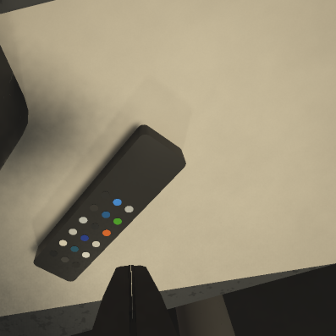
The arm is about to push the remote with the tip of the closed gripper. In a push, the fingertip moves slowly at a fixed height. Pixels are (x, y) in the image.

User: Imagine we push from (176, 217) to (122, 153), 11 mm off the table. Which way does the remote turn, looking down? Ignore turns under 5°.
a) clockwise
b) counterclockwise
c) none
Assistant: b
